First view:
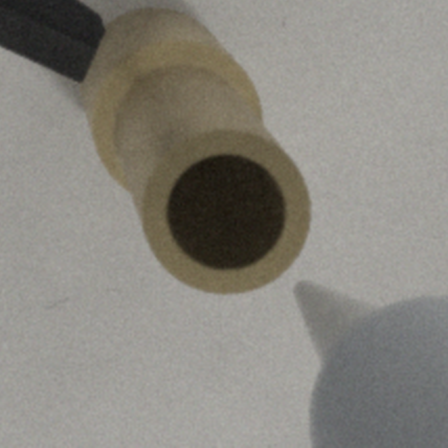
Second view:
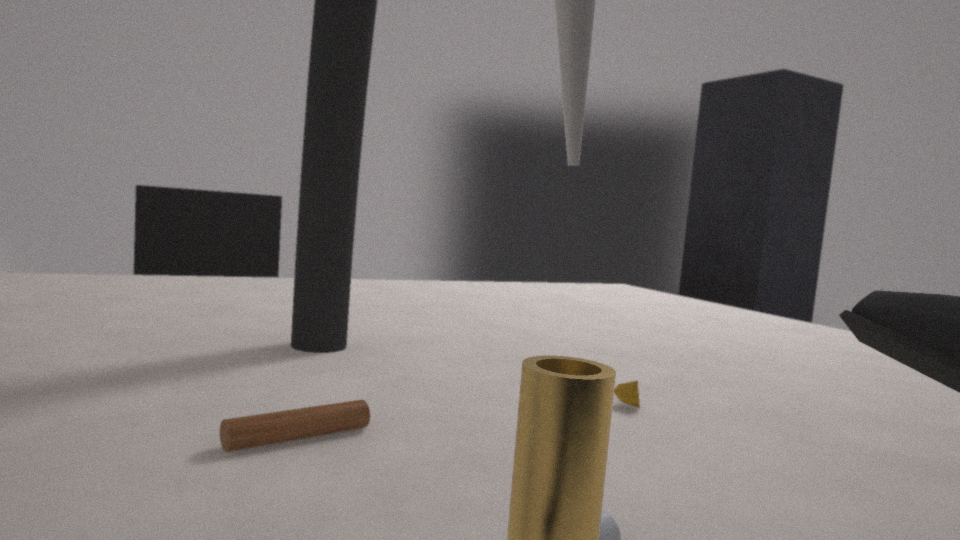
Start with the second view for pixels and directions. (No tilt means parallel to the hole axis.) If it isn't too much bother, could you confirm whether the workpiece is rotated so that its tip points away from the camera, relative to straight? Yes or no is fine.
Yes

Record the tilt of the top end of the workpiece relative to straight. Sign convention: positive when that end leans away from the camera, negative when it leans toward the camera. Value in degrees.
-3°

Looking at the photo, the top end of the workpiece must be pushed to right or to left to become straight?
right

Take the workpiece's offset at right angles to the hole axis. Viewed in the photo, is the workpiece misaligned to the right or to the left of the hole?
Left

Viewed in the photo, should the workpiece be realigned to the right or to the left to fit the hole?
Right

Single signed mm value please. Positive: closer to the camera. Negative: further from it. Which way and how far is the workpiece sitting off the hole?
-0.9
